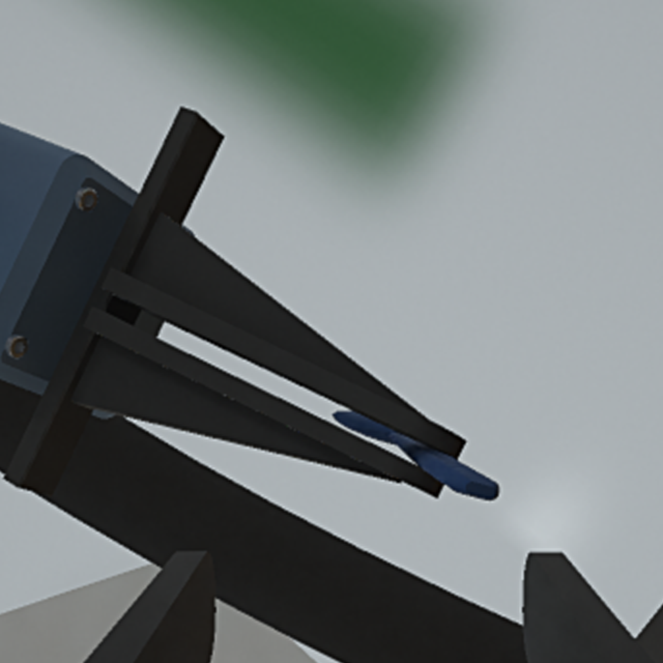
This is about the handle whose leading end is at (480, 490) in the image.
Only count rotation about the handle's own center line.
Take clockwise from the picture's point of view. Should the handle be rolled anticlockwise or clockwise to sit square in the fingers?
Clockwise
